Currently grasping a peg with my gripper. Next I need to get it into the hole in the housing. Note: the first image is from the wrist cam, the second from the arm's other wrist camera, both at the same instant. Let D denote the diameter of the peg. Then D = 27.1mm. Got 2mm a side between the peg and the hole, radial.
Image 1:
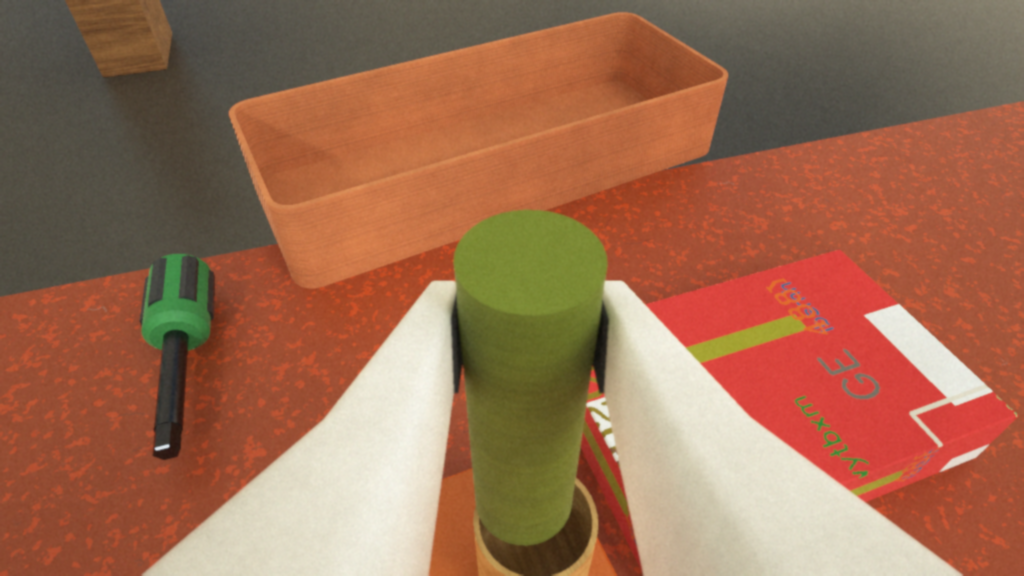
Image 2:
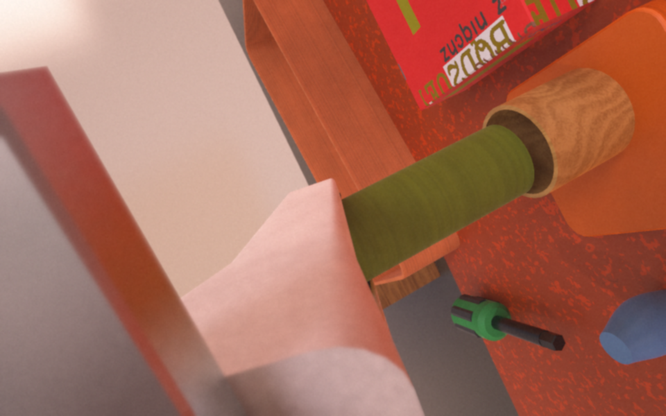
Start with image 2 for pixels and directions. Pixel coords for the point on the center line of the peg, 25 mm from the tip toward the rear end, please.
(447, 190)

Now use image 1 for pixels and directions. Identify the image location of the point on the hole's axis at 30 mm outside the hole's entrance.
(539, 464)

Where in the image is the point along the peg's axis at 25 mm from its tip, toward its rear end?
(524, 451)

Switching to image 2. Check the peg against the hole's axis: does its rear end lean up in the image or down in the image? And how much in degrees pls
0°

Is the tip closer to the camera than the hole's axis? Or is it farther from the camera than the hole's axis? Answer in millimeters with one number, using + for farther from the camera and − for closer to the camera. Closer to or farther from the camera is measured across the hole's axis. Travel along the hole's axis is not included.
6.7

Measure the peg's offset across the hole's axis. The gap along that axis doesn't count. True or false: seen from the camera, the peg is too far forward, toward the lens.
False

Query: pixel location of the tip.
(504, 160)

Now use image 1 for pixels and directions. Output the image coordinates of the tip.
(523, 497)

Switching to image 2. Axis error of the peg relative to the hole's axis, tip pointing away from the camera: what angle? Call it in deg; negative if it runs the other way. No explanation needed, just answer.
0

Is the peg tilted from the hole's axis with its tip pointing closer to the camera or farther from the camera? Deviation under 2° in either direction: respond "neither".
neither

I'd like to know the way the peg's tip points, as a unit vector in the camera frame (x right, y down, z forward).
[0.87, -0.44, 0.24]

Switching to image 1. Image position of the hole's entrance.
(535, 518)

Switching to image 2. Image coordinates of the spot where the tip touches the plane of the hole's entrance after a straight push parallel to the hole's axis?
(506, 159)

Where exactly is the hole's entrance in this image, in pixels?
(516, 152)

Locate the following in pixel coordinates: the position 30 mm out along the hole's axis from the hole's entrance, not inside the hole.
(445, 190)

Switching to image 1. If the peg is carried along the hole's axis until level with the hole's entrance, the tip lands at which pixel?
(523, 498)

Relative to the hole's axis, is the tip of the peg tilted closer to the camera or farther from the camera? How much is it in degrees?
0°

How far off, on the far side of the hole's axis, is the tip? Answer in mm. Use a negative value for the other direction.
5.6

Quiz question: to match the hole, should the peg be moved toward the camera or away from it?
Toward it
